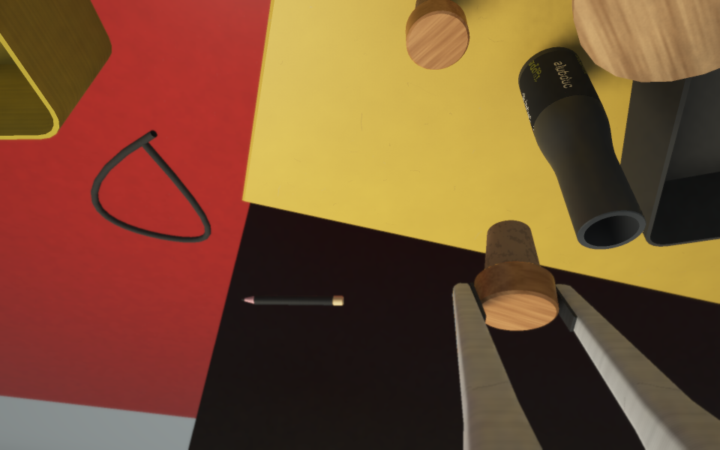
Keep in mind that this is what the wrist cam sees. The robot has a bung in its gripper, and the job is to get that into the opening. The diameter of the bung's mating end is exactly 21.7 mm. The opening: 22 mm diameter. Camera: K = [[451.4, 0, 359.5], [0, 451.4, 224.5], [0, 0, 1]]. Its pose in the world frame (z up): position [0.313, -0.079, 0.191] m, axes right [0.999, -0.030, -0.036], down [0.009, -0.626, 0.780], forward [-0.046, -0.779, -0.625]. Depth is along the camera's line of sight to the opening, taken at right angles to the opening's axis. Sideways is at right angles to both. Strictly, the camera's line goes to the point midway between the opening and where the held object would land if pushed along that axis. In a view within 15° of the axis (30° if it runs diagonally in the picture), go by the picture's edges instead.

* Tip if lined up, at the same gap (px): (613, 236)
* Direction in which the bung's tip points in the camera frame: [0.13, -0.77, 0.62]
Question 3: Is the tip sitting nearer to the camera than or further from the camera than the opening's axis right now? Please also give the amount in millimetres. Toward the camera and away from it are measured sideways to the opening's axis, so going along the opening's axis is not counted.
21 mm nearer
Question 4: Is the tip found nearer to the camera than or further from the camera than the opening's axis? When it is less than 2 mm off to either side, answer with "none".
Nearer
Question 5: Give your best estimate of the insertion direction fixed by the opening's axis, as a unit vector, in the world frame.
[0.00, 0.00, -1.00]
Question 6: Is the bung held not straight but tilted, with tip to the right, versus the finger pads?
Yes
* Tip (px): (508, 233)
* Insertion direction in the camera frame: [0.04, -0.78, 0.63]
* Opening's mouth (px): (611, 231)
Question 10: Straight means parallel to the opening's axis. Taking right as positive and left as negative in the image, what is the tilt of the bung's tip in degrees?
4.9°
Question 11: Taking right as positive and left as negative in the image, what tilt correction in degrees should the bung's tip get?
-4.9°
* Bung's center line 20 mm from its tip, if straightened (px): (517, 272)
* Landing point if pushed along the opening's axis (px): (507, 228)
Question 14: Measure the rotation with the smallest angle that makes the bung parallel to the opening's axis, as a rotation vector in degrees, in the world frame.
[0, 6, 0]
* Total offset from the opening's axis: 45 mm
